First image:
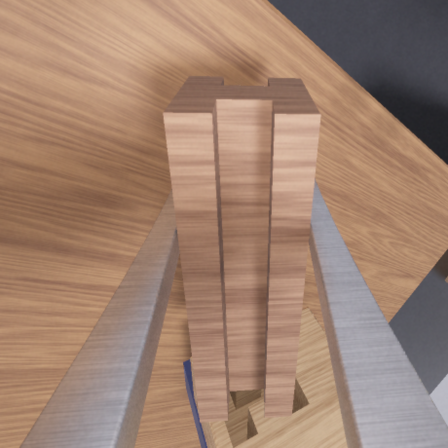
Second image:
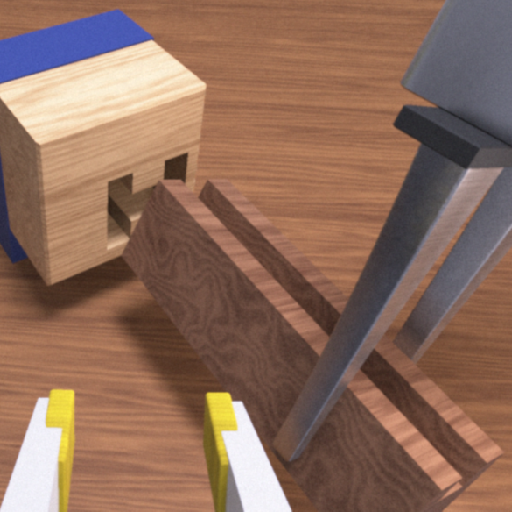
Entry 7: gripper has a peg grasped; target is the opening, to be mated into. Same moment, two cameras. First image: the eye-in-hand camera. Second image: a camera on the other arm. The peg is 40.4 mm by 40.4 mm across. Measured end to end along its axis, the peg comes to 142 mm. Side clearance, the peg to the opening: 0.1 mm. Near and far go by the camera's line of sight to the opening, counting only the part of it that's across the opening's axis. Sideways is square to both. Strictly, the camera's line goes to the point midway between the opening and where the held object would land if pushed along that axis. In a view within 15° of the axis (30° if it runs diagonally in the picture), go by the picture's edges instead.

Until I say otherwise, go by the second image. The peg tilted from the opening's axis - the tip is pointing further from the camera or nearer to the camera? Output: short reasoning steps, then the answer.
If it were straight, the peg would be seen about 55° from end-on
It's seen about 57° from end-on
Its rear end leans 57 - 55 = 2° further from the camera, so its tip points nearer to the camera
Final answer: nearer
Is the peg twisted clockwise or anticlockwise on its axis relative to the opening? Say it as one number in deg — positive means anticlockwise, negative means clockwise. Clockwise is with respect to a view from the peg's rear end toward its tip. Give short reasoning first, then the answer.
Across its tip, its midline runs from (155,251) to (194,179)
Matched to the opening, that would run from (170,247) to (179,182)
So it's rolled about 23° clockwise
Final answer: -23
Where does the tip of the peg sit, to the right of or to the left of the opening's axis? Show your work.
Tip at (174,216), opening at (147,201)
Gap along the axis ≈ 13.8 mm
Pushed straight in, it lands at (157,198)
Its miss has a component of 10.1 px to the right
Scale that way ≈ 2.25 px/mm
Offset = 10.1 / 2.25 = 4.5 mm
Final answer: right
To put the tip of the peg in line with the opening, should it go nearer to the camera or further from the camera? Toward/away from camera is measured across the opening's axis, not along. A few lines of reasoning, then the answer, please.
The second image: tip at (174,216), opening at (147,201)
The first image: tip at (247,372), opening at (256,383)
Let g be the gap along the axis, d the offset away from the second image's camera, and s the offset to the right in the second image
s ≈ 4.5 mm
In the second image it looks 12.8 mm out along the axis: 0.79 g + 0.61 d - 0.01 s = 12.8
In the first image it looks -4.8 mm across the axis (right is positive): -0.86 d - 0.51 s = -4.8
Solving: g = 14.0 mm, d = 2.9 mm
Final answer: nearer
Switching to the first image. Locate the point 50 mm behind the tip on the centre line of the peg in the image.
(246,301)
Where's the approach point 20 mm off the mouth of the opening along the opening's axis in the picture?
(257,361)
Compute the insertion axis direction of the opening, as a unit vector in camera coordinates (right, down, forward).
[-0.07, 0.88, 0.47]
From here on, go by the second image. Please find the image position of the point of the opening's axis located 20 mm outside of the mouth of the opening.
(172,229)
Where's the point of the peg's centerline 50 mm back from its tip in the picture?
(246,297)
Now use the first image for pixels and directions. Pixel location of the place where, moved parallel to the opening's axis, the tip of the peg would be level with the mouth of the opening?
(246,388)
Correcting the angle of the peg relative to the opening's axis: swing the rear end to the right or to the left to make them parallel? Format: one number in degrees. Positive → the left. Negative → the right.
-1
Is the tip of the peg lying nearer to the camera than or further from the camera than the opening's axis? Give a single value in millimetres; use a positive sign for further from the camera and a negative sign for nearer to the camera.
-2.2
